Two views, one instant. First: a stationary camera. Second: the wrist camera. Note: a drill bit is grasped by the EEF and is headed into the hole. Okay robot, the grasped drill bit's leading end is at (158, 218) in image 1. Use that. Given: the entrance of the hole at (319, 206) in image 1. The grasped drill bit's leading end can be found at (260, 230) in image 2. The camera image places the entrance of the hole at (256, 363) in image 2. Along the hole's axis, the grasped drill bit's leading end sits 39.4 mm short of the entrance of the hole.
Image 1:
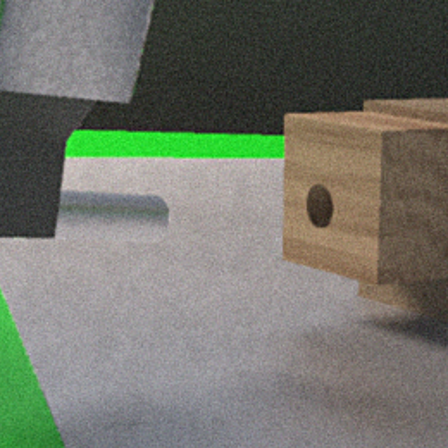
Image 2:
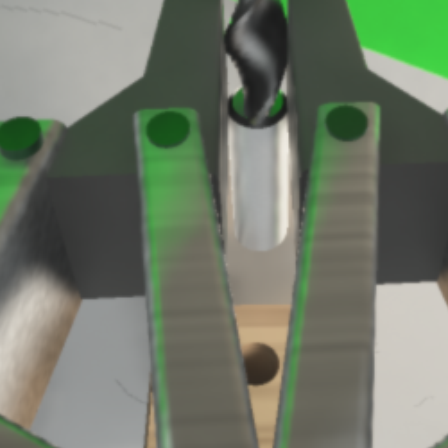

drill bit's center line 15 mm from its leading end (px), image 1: (92, 216)
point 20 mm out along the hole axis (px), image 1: (239, 212)
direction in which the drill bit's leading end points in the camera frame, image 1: [0.69, -0.09, 0.71]
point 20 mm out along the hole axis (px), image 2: (261, 300)
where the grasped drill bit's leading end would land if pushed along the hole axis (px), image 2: (249, 364)
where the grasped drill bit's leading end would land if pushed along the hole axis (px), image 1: (323, 206)

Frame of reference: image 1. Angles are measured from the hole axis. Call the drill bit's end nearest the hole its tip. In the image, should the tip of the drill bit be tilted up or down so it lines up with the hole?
up

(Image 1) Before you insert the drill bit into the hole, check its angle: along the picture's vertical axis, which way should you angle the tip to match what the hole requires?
Up

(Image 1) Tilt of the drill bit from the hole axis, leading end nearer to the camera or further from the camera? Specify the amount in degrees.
further, 5 degrees

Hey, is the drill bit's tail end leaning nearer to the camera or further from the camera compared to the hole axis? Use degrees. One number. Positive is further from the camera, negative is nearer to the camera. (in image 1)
-5

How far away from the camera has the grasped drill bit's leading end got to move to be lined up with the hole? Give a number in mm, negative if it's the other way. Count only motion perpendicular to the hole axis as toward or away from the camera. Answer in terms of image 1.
+1

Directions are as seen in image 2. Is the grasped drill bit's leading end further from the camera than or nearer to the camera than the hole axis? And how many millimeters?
0 mm
